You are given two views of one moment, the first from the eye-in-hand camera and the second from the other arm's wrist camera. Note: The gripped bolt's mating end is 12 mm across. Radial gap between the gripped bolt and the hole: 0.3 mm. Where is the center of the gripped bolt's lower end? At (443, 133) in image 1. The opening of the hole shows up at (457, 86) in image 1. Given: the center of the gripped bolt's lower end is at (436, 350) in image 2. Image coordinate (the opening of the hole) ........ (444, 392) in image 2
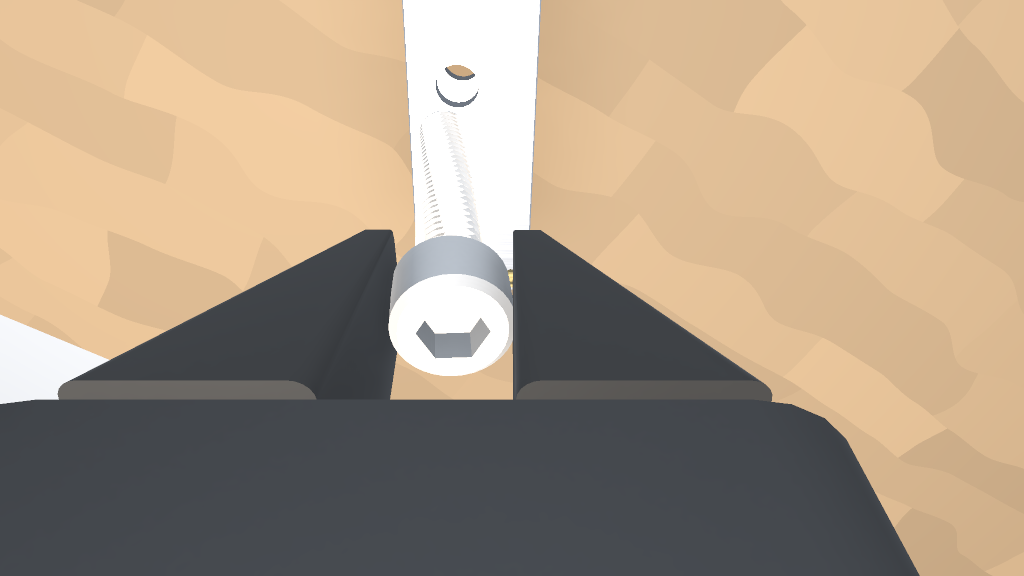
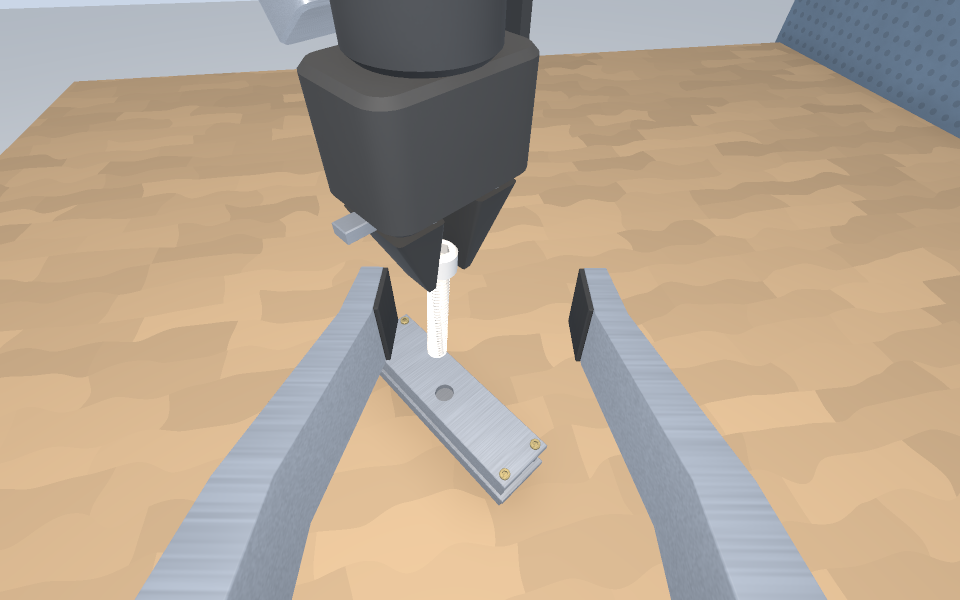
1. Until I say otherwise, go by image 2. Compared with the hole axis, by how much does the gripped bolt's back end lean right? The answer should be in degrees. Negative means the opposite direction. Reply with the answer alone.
4
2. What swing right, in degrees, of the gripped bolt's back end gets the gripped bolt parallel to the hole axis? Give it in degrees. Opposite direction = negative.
-4
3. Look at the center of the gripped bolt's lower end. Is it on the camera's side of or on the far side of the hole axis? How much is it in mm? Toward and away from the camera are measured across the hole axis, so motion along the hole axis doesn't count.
far side, 2.8 mm
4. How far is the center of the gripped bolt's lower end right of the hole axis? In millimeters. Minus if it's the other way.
-2.4
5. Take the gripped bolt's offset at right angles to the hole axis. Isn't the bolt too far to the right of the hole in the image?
No
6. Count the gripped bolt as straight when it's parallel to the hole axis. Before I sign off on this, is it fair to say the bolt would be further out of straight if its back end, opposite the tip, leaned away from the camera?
Yes
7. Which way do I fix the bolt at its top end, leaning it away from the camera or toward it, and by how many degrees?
Toward the camera, 4°
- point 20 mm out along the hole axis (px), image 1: (452, 110)
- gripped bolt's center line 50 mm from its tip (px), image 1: (448, 239)
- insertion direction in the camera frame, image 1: [0.00, -0.56, 0.83]
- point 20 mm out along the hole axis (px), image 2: (443, 376)
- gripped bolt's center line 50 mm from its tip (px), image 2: (438, 290)
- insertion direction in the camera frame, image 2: [-0.02, 0.67, 0.74]
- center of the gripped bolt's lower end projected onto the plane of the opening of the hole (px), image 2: (440, 389)
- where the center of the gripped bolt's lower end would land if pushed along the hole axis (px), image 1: (455, 73)
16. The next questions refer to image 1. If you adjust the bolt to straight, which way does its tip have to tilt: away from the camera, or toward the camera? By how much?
Toward the camera, 2 degrees
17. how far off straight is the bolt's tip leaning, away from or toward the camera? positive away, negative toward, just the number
+2°
